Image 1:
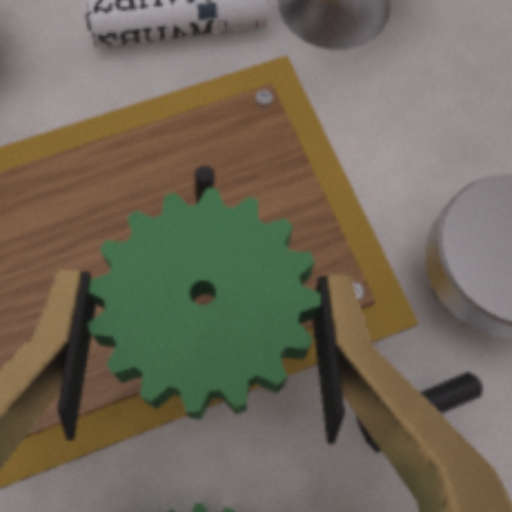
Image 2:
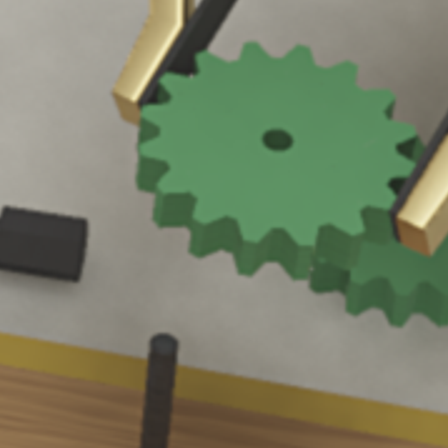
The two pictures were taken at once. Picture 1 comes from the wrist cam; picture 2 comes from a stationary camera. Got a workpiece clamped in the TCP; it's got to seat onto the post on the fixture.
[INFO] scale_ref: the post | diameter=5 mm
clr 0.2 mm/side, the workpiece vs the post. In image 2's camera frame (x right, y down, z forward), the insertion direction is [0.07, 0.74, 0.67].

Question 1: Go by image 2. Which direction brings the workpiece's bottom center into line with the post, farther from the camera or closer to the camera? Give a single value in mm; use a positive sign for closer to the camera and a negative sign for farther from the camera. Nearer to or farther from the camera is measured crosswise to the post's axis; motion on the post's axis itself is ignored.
+33.6
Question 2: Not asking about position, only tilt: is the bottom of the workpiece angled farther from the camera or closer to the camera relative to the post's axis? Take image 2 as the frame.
Farther
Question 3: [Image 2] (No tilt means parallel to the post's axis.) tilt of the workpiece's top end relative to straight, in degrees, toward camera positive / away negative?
+4°
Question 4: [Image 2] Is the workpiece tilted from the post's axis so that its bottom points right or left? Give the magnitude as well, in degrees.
1 degree left
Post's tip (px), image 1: (204, 173)
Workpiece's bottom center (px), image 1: (205, 306)
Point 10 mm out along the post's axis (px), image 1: (204, 154)
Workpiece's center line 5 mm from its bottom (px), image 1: (204, 299)
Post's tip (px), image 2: (164, 340)
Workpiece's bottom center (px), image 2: (271, 175)
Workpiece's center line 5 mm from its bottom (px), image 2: (274, 156)
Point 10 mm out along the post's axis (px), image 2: (168, 300)
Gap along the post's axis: 9.9 mm
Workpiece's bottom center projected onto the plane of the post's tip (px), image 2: (266, 214)
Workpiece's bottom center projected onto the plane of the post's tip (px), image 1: (205, 317)
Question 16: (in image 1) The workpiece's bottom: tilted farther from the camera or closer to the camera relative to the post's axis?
Closer
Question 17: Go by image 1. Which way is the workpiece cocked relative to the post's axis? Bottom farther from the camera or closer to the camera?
Closer
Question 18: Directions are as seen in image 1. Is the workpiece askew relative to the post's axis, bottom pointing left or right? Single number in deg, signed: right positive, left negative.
+3
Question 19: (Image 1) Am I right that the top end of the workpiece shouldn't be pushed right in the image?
No
